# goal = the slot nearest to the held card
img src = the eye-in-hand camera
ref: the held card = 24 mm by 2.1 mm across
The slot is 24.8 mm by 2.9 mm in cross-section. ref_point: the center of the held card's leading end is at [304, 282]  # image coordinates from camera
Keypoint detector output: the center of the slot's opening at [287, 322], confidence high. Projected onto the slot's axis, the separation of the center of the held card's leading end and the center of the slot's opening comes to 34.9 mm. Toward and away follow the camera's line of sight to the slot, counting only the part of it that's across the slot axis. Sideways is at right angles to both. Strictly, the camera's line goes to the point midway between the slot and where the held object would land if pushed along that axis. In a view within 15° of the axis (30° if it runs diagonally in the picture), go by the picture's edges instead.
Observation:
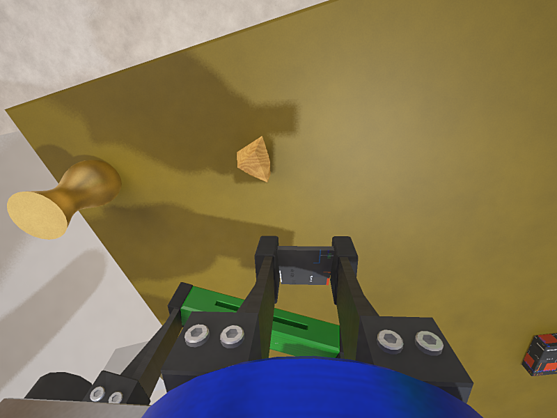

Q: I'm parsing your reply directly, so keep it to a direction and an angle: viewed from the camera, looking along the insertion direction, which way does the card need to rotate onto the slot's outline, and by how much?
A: clockwise 8°

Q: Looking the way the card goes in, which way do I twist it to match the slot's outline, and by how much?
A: Clockwise, 8°

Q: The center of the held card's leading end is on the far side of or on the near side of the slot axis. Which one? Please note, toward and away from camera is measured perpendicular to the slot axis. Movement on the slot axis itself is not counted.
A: far side

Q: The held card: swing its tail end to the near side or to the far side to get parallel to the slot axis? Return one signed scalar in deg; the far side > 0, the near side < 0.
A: 16

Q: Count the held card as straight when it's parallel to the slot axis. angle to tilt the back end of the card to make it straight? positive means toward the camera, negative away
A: -16°
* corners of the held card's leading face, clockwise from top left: [281, 280], [328, 281], [328, 285], [281, 284]
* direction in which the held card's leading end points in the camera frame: [0.05, 0.67, 0.74]
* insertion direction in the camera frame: [-0.19, 0.79, 0.59]
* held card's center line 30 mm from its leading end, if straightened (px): [320, 240]
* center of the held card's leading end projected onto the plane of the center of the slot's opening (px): [290, 319]
